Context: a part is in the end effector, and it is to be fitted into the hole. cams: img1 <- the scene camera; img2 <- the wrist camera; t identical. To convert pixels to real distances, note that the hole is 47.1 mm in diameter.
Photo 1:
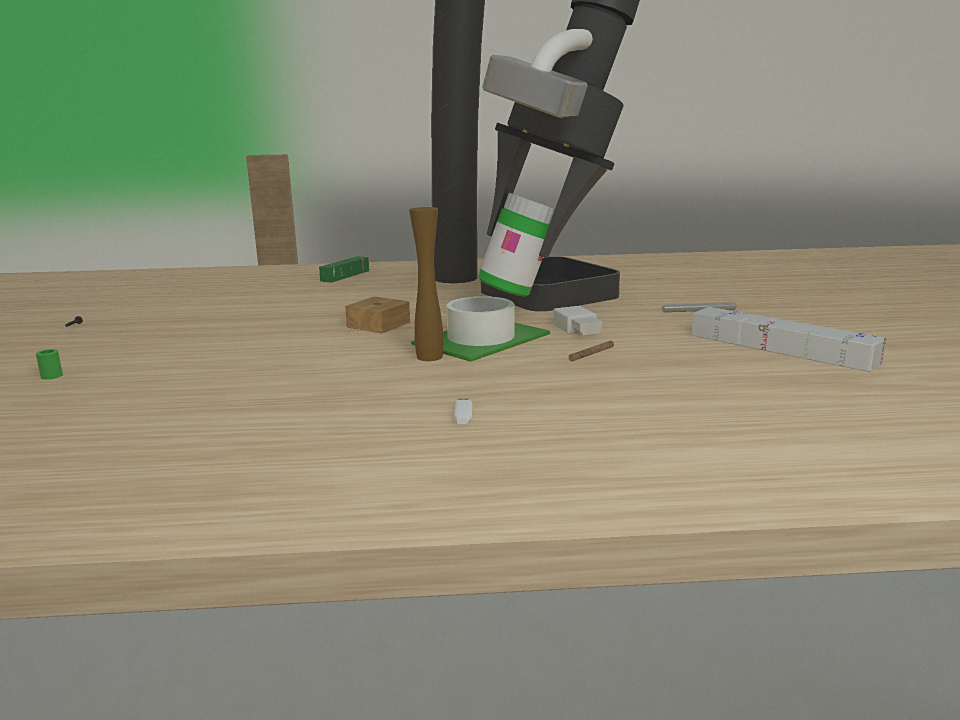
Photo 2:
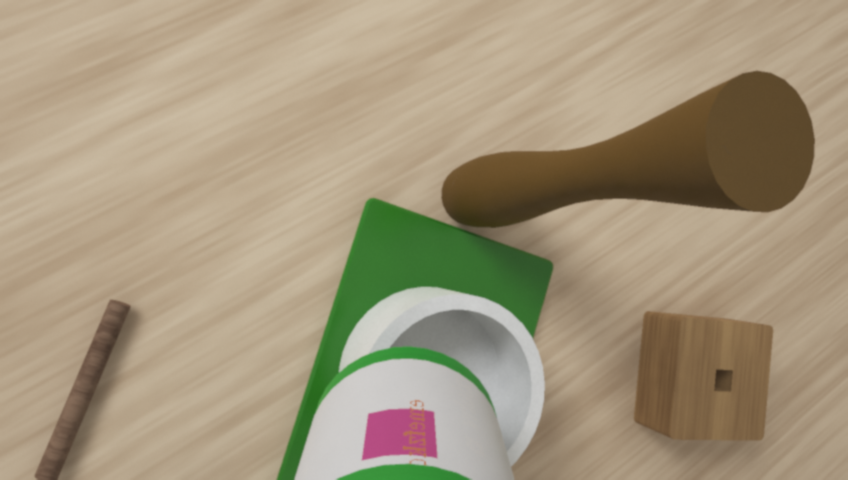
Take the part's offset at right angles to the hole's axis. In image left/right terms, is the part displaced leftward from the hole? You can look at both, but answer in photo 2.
Yes

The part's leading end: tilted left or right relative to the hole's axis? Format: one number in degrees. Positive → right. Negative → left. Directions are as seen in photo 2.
17

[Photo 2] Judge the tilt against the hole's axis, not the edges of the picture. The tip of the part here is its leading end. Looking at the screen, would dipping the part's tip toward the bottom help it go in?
Yes

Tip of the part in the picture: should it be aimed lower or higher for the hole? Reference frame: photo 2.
lower

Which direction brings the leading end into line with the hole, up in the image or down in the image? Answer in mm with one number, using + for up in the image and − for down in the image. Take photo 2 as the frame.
3

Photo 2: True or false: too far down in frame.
True
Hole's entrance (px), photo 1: (480, 304)
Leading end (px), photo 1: (502, 287)
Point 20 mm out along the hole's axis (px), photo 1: (479, 280)
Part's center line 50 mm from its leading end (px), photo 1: (524, 228)
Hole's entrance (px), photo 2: (455, 394)
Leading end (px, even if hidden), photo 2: (405, 427)
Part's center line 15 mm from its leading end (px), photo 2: (405, 464)
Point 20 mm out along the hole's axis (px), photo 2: (485, 415)
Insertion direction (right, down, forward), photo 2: [-0.31, 0.00, 0.95]
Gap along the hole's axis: 15 mm
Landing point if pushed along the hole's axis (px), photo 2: (389, 410)
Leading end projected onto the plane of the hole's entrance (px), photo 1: (502, 305)

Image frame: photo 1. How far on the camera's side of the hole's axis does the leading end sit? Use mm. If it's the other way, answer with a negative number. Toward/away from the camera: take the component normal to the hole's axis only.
6
